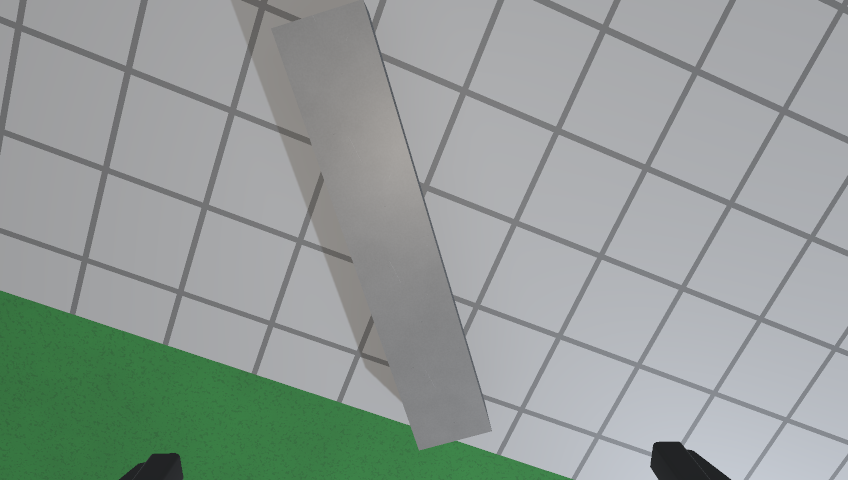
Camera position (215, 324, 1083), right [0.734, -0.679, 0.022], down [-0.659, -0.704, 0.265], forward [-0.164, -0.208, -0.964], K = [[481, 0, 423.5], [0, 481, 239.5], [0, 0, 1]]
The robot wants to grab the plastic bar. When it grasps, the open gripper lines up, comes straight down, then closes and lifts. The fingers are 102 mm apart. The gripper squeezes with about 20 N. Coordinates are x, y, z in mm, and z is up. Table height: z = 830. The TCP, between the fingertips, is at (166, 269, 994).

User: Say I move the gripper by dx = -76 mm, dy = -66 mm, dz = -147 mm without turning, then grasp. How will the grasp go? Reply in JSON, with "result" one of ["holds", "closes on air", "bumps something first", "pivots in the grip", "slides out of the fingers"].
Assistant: {"result": "slides out of the fingers"}

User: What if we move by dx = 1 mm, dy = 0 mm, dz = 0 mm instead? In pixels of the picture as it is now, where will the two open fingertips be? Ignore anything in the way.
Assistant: (184, 463) and (652, 452)

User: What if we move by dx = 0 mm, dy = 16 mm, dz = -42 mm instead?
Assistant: (206, 329) and (551, 323)
